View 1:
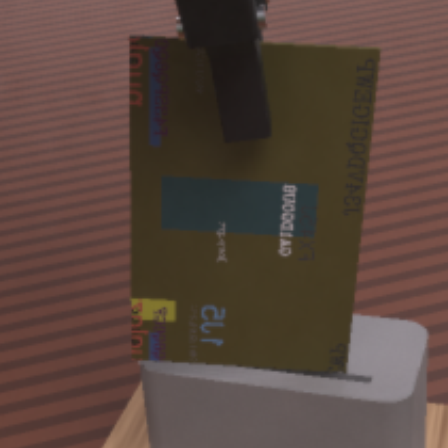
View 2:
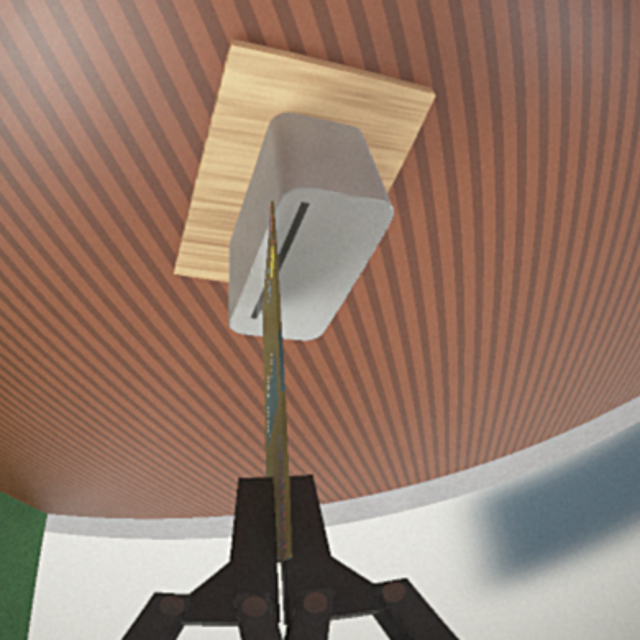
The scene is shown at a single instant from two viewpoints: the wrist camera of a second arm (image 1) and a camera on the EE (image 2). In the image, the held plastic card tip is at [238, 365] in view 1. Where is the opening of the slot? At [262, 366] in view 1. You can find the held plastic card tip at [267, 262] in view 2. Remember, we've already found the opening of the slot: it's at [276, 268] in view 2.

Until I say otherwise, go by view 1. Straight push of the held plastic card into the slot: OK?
No. Tilt the held plastic card's rear end 6° to the left, pivoting on its tip. Turn it 14° clockwise, as seen from its rear end. Shift the held plastic card 6.1 mm to the right and 2.9 mm further from the camera. Then guide it straight in.
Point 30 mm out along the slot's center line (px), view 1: [256, 264]
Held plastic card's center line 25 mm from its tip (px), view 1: [242, 281]
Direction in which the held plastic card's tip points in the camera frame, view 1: [-0.03, 0.86, 0.51]
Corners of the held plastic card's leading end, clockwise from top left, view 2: [270, 204], [273, 204], [264, 306], [262, 306]
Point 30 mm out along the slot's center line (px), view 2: [284, 348]
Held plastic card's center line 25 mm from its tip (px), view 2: [270, 334]
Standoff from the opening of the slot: 2.8 mm
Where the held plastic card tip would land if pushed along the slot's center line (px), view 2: [266, 255]
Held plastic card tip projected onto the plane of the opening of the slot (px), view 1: [239, 374]
